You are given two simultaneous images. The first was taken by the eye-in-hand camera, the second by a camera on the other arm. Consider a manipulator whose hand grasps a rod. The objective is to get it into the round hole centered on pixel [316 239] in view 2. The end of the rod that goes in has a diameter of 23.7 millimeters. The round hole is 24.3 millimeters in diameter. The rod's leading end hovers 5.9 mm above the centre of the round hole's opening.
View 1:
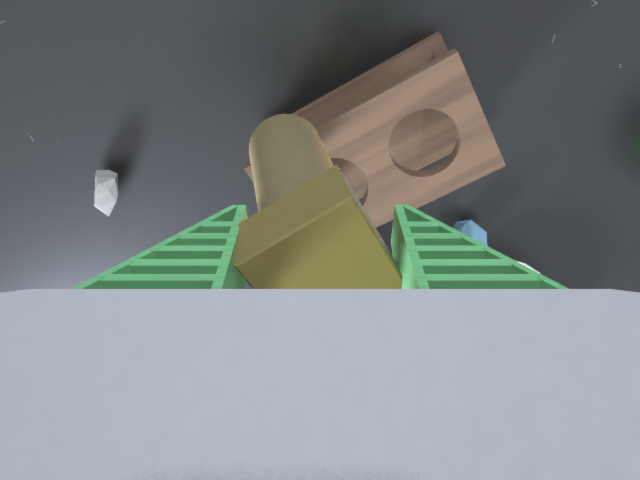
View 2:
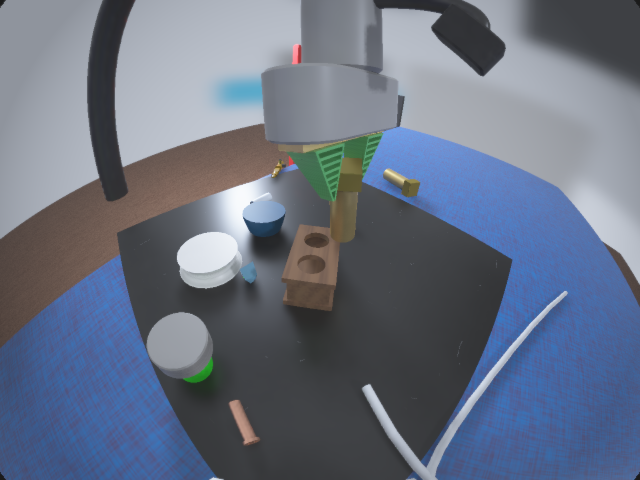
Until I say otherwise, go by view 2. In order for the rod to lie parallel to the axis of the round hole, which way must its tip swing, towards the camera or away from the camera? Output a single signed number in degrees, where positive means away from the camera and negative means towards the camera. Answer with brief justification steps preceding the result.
Tip at (342, 234)
50 mm back along its center line: (343, 191)
If it were straight, that would be at (349, 187)
The difference has a component of 3.6 px towards the camera
At about 0.49 px/mm, that's 3.6 / 0.49 = 7.3 mm
Its tail end leans asin(7.3 / 50) = 8° that way, so its tip points away from the camera
Final answer: -8
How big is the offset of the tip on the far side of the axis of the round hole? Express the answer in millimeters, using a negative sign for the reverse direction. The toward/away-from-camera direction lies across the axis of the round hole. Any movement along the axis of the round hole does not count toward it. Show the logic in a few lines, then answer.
View 2: tip at (342, 234), round hole at (316, 239)
View 1: tip at (284, 147), round hole at (334, 189)
Let g be the gap along the axis, d the offset away from view 2's camera, and s the offset to the right in view 2
s ≈ 24.1 mm
In view 2 it looks 6.7 mm out along the axis: 0.8 g + 0.6 d - 0.04 s = 6.7
In view 1 it looks -15.7 mm across the axis (right is positive): -0.88 d - 0.47 s = -15.7
Solving: g = 5.9 mm, d = 5.0 mm
Final answer: 5.0
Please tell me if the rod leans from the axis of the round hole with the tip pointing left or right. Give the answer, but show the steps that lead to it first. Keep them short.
Tip at (342, 234)
50 mm back along its center line: (343, 191)
If it were straight, that would be at (349, 187)
The difference has a component of 5.6 px left
At about 1.18 px/mm, that's 5.6 / 1.18 = 4.7 mm
Its tail end leans asin(4.7 / 50) = 5° that way, so its tip points right
Final answer: right
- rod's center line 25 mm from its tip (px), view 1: (294, 179)
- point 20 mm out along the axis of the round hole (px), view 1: (335, 217)
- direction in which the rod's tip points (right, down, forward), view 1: [-0.17, -0.52, 0.84]
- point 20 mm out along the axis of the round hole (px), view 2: (318, 222)
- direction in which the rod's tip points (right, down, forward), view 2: [0.04, 0.71, 0.70]
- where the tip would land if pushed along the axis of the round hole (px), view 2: (341, 239)
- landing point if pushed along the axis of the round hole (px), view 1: (285, 141)
